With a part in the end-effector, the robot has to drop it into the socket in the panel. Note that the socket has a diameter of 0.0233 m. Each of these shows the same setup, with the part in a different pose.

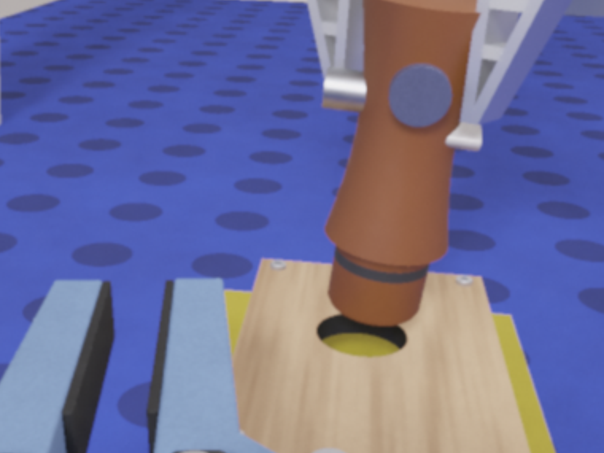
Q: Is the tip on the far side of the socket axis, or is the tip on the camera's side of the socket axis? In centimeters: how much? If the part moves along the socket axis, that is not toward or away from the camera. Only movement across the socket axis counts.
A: 0.06 cm to the camera's side
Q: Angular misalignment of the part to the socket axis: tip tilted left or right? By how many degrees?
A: 4° left
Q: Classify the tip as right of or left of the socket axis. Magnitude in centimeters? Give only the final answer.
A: 0.19 cm right
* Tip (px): [372, 302]

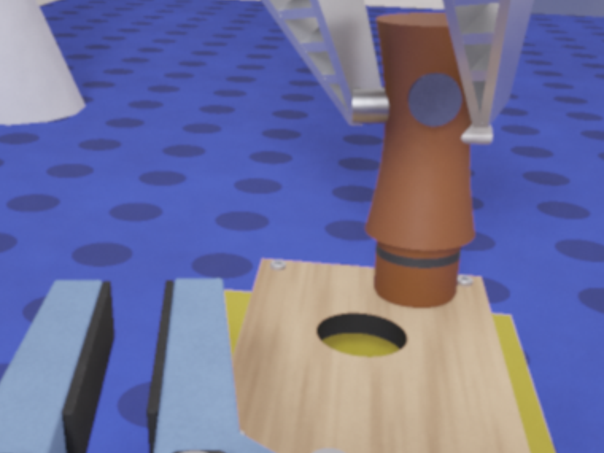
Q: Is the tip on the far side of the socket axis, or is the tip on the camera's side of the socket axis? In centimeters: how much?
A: 2.72 cm to the far side
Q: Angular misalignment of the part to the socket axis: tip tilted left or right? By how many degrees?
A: 2° right
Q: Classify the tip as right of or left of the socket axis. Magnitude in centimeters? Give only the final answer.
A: 1.25 cm right
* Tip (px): [414, 291]

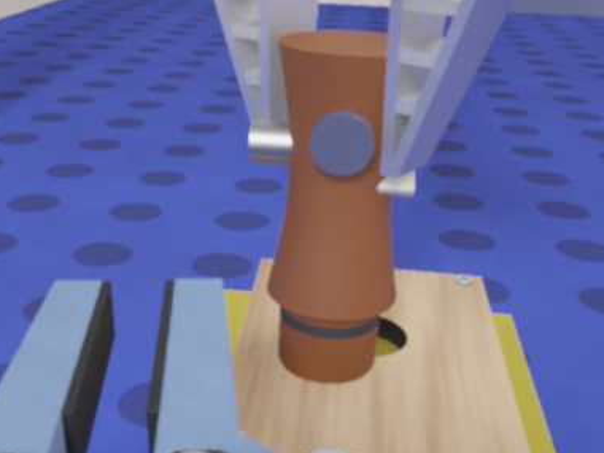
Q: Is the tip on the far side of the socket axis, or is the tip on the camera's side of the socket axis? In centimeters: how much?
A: 1.63 cm to the camera's side
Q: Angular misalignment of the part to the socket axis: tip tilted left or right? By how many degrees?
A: 0°
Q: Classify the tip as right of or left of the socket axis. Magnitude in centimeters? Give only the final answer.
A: 0.82 cm left
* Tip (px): [325, 358]

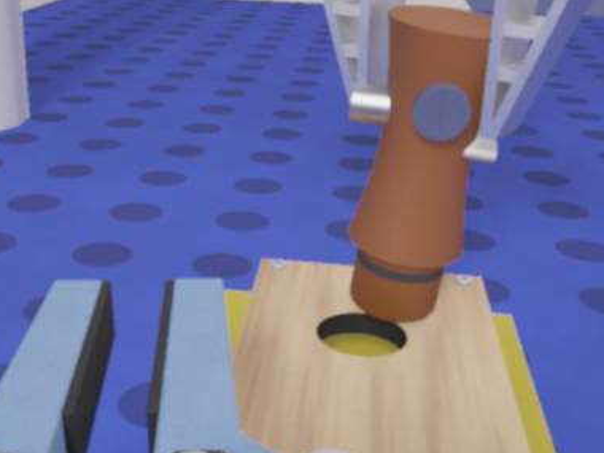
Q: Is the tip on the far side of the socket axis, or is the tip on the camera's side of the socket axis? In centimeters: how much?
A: 1.42 cm to the far side
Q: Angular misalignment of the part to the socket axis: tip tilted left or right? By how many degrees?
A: 5° left
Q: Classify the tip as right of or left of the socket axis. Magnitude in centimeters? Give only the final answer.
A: 0.67 cm right
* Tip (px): [391, 300]

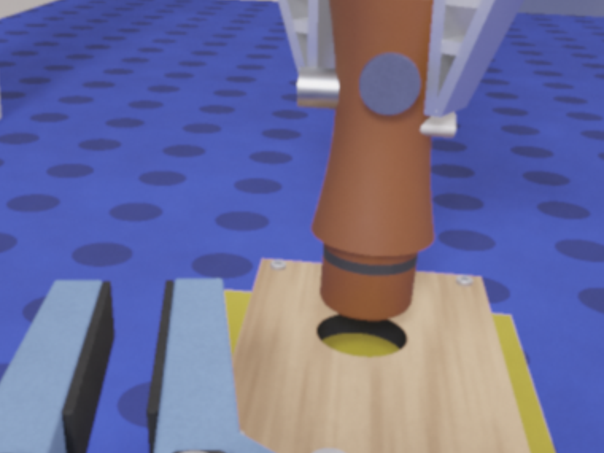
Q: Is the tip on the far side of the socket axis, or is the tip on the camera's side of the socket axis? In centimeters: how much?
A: 0.00 cm
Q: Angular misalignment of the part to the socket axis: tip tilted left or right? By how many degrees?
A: 0°
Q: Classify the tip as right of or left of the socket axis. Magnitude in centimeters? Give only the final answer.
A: 0.00 cm
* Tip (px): [365, 299]

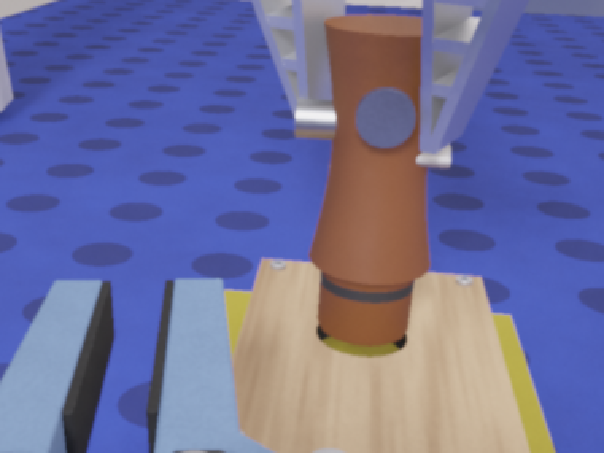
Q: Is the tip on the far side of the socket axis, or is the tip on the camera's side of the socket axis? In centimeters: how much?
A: 0.01 cm to the camera's side
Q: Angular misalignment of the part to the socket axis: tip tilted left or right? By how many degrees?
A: 0°
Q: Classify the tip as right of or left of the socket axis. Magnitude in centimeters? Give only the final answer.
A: 0.01 cm left
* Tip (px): [362, 324]

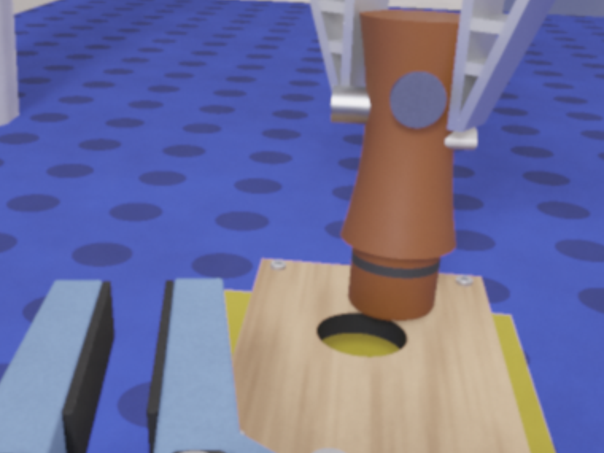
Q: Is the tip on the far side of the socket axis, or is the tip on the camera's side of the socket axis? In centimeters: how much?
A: 1.38 cm to the far side
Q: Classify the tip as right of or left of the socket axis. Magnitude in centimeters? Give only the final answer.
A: 0.65 cm right
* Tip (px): [390, 303]

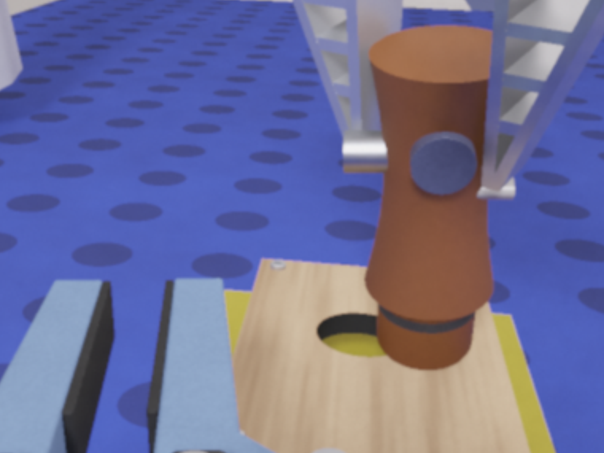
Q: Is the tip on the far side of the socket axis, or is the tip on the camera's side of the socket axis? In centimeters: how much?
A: 0.38 cm to the camera's side
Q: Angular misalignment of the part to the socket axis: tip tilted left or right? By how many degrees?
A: 3° right
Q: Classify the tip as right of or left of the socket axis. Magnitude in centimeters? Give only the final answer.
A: 1.54 cm right
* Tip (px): [423, 340]
